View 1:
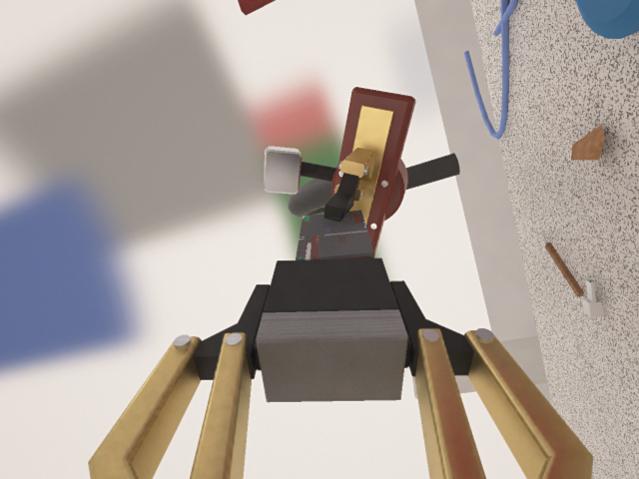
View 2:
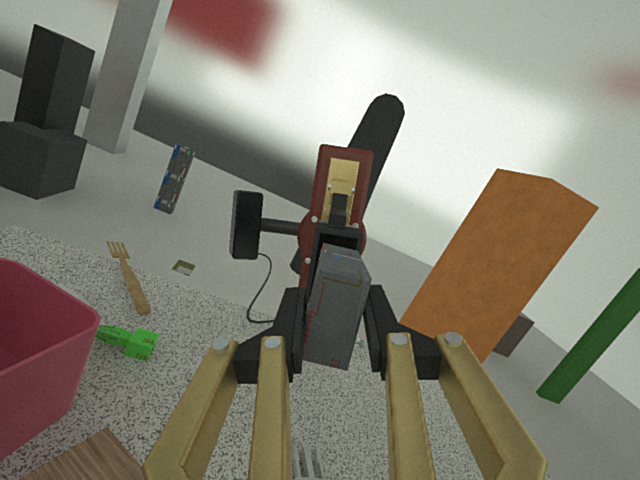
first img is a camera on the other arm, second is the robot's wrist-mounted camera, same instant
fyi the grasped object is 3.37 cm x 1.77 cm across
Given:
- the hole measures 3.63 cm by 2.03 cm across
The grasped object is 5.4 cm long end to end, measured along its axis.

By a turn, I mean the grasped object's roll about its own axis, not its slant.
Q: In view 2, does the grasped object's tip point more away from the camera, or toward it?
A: Away

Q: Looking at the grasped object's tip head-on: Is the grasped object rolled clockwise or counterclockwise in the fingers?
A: Counterclockwise

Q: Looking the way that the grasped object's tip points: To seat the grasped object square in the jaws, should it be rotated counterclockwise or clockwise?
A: Counterclockwise

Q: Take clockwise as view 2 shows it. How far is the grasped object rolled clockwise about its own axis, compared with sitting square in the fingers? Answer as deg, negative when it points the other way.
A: 16

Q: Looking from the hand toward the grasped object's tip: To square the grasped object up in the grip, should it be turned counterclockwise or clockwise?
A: Counterclockwise
